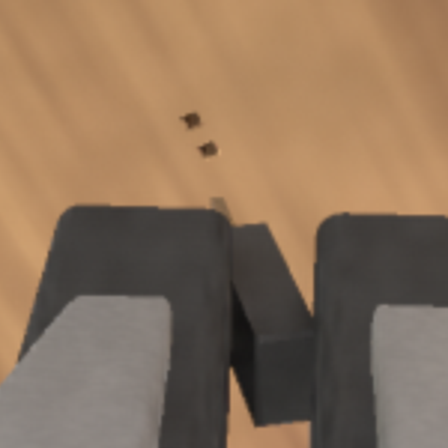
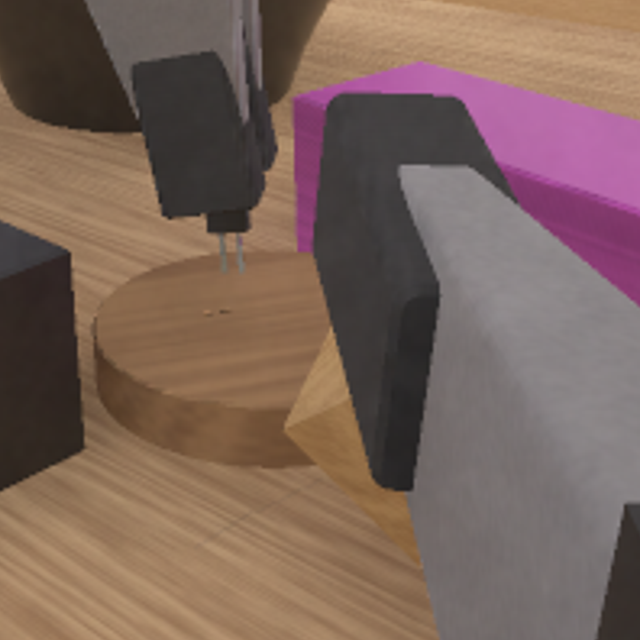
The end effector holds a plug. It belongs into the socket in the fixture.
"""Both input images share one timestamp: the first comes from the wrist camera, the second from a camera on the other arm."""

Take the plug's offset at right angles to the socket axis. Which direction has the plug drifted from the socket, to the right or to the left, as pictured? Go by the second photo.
It has drifted to the right.
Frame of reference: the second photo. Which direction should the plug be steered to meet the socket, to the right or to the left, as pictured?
It should be steered to the left.
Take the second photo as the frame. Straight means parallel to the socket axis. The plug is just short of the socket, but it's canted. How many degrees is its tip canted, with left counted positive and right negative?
-3.1°
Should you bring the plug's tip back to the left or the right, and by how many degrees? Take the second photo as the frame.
The left, 3.1°
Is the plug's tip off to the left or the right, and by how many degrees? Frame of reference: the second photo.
The right, 3.1°
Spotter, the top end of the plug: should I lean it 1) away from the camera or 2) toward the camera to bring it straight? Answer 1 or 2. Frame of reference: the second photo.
2
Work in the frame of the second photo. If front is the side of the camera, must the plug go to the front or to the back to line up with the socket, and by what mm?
To the front, 0.9 mm.
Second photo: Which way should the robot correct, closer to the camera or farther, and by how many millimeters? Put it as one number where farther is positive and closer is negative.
-0.9 mm
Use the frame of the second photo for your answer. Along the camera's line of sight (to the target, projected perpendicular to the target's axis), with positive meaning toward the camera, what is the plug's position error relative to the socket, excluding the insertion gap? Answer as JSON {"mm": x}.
{"mm": -0.9}
